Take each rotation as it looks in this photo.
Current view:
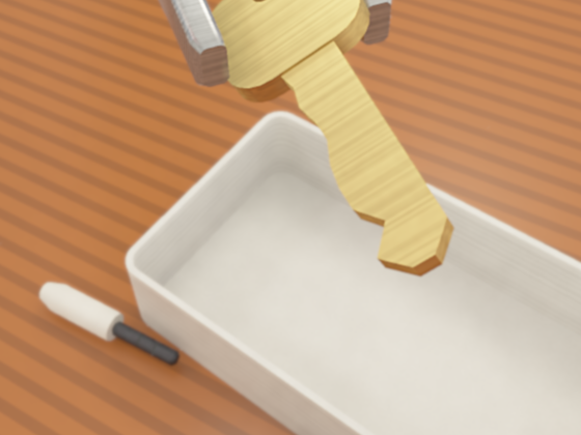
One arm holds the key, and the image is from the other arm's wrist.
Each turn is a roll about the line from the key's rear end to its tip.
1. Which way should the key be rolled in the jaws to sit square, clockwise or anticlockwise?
clockwise
